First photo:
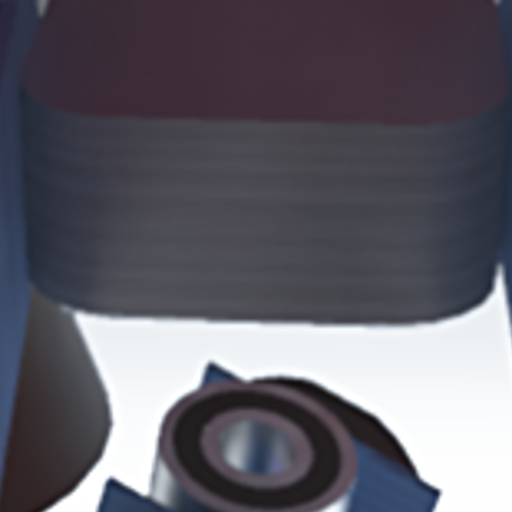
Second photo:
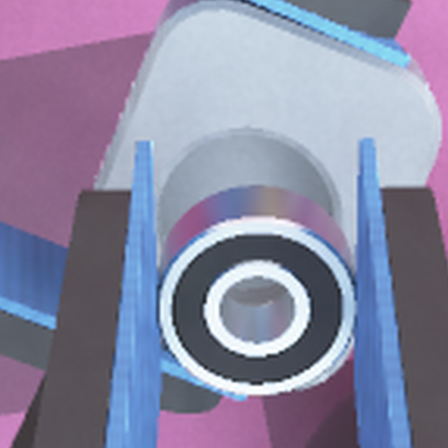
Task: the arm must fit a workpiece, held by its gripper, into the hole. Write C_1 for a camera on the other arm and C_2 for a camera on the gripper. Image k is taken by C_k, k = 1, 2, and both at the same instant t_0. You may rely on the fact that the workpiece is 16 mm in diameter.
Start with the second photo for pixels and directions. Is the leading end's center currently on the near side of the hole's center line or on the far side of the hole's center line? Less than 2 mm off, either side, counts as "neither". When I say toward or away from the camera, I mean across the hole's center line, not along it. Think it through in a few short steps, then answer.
The second photo: leading end at (256, 274), hole at (245, 223)
The first photo: leading end at (257, 447), hole at (238, 225)
Let g be the gap along the axis, d the offset away from the second photo's camera, and s the offset to the right in the second photo
s ≈ 1.0 mm
In the second photo it looks 4.1 mm out along the axis: 0.26 g + 0.96 d - 0.01 s = 4.1
In the first photo it looks 17.3 mm out along the axis: 0.87 g - 0.21 d - 0.45 s = 17.3
Solving: g = 20.1 mm, d = -1.2 mm
So: neither
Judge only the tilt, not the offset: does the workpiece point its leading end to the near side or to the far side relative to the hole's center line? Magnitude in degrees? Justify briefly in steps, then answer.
Leading end at (256, 274)
10 mm back along its center line: (258, 333)
If it were straight, that would be at (256, 311)
The difference has a component of 22.7 px to the far side
At about 12.39 px/mm, that's 22.7 / 12.39 = 1.8 mm
Its back end leans asin(1.8 / 10) = 10° that way, so its leading end points to the near side
So: 10 degrees to the near side
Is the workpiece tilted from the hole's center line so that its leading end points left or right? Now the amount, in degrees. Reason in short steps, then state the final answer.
Leading end at (256, 274)
10 mm back along its center line: (258, 333)
If it were straight, that would be at (256, 311)
The difference has a component of 1.9 px right
At about 13.02 px/mm, that's 1.9 / 13.02 = 0.1 mm
Its back end leans asin(0.1 / 10) = 1° that way, so its leading end points left
So: 1 degree left
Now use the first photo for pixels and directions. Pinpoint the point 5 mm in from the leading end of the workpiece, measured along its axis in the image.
(246, 495)
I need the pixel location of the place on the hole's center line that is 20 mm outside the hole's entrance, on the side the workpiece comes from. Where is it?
(238, 449)
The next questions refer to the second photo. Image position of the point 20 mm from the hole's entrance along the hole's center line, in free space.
(244, 287)
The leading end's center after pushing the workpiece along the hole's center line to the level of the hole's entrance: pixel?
(255, 211)
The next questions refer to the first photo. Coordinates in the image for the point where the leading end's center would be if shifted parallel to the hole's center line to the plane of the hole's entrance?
(258, 223)
